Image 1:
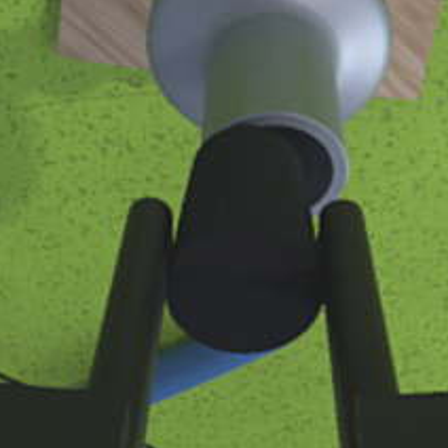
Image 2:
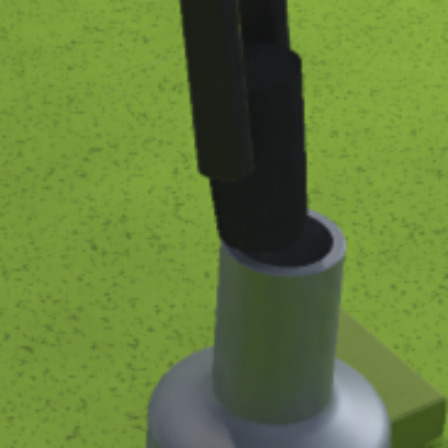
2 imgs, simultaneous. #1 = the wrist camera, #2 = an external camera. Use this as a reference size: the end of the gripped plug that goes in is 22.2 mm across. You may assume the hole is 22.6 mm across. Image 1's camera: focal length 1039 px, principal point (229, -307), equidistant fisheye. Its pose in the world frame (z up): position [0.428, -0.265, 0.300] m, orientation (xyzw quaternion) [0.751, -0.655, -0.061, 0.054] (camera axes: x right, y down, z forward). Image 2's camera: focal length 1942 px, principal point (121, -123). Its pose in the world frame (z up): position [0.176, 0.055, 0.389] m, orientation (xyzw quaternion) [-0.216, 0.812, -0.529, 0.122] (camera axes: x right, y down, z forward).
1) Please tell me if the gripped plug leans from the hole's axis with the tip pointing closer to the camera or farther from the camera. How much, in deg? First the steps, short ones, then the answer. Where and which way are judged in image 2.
Tip at (262, 227)
30 mm back along its center line: (251, 108)
If it were straight, that would be at (271, 111)
The difference has a component of 2.6 px farther from the camera
At about 2.39 px/mm, that's 2.6 / 2.39 = 1.1 mm
Its back end leans asin(1.1 / 30) = 2° that way, so its tip points closer to the camera
Final answer: 2 degrees closer
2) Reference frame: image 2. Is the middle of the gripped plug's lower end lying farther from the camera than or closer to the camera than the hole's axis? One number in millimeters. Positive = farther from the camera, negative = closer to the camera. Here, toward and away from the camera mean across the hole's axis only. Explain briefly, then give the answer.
Image 2: tip at (262, 227), hole at (283, 237)
Image 1: tip at (246, 173), hole at (273, 173)
Let g be the gap along the axis, d the offset away from image 2's camera, and s the offset to the right in image 2
s ≈ -4.6 mm
In image 2 it looks 1.8 mm out along the axis: 0.82 g + 0.57 d = 1.8
In image 1 it looks -4.9 mm across the axis (right is positive): 0.98 d + 0.21 s = -4.9
Solving: g = 5.0 mm, d = -4.0 mm
Final answer: -4.0
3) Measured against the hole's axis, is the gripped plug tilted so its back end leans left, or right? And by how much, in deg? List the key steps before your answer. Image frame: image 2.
Tip at (262, 227)
30 mm back along its center line: (251, 108)
If it were straight, that would be at (271, 111)
The difference has a component of 20.1 px left
At about 4.65 px/mm, that's 20.1 / 4.65 = 4.3 mm
Its back end leans asin(4.3 / 30) = 8° that way, so its tip points right
Final answer: 8 degrees left
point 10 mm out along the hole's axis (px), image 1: (274, 204)
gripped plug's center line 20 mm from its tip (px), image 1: (245, 227)
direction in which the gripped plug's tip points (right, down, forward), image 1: [0.02, -0.01, 1.00]
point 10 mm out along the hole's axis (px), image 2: (285, 200)
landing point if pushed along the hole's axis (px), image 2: (261, 246)
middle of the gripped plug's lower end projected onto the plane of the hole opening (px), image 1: (246, 158)
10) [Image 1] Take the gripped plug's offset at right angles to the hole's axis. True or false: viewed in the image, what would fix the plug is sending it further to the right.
True
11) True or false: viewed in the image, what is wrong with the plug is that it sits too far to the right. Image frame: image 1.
False
